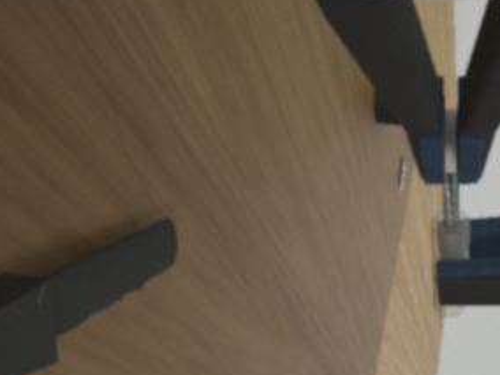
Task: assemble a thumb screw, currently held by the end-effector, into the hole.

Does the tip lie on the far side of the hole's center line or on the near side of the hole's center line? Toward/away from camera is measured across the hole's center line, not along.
Near side
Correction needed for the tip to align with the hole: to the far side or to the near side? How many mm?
Far side, 2.8 mm
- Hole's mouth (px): (450, 220)
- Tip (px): (451, 220)
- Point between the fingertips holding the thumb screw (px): (451, 155)
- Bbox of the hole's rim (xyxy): [441, 214, 459, 227]
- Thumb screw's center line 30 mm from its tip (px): (451, 143)
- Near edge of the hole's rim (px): (450, 227)
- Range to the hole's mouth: 18.3 cm
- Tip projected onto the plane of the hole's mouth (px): (451, 226)
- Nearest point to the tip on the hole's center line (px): (450, 214)
